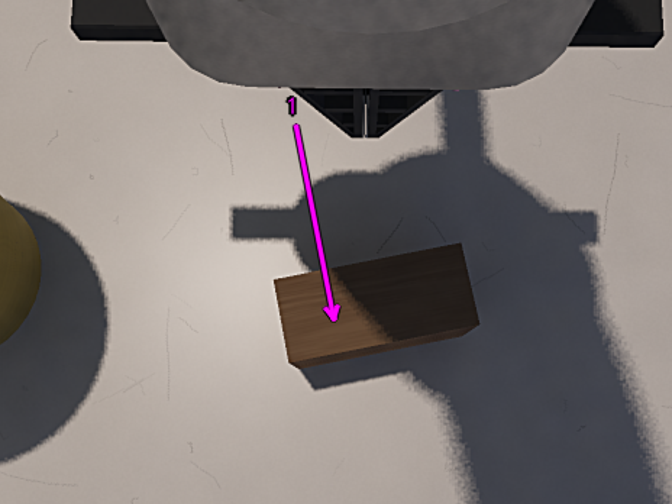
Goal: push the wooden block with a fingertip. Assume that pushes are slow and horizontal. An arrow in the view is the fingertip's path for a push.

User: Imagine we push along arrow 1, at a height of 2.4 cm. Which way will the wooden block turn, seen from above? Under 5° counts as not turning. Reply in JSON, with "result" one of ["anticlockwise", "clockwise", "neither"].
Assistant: {"result": "anticlockwise"}
